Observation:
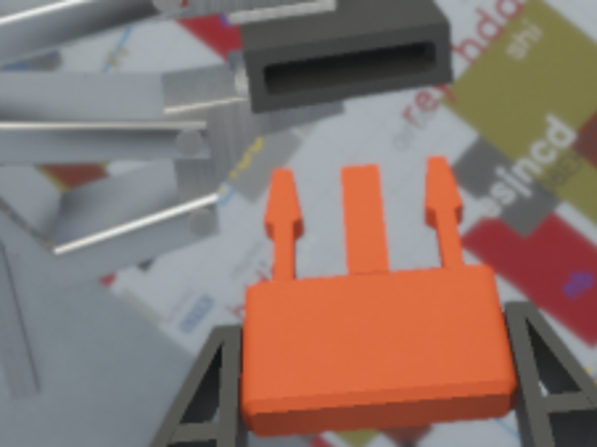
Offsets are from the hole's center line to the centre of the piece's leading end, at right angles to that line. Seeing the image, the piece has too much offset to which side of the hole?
The left
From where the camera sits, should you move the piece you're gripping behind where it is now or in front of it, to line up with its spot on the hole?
In front
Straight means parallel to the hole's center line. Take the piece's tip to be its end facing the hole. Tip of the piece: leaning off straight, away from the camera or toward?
Toward
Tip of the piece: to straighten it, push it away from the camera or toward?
Away
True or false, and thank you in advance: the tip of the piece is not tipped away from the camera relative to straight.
True
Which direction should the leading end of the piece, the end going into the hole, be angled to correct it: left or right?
left
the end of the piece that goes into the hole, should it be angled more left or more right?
left
